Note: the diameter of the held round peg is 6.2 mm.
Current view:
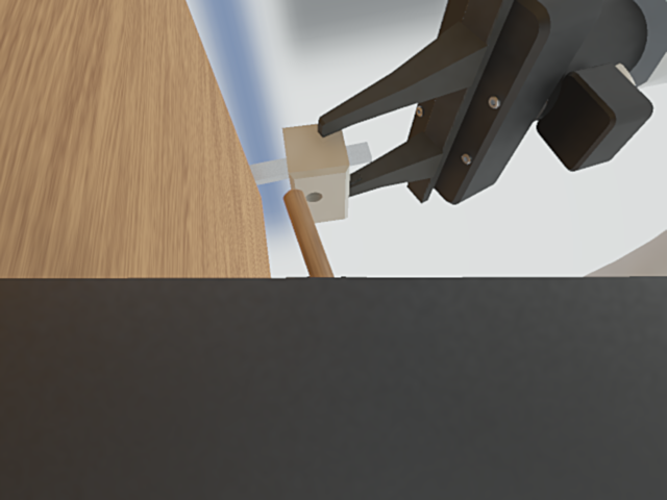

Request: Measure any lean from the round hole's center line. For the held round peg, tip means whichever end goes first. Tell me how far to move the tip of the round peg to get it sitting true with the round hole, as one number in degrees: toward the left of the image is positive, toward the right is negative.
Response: -10°

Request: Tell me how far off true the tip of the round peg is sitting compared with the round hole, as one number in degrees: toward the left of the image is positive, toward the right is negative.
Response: 10°

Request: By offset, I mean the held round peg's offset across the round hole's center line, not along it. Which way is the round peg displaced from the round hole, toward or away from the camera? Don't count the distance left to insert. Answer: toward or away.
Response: toward

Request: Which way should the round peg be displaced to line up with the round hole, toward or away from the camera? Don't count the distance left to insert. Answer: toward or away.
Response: away

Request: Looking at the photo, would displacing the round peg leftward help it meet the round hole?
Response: No

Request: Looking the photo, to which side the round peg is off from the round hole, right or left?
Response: Left

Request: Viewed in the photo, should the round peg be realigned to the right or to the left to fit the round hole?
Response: Right
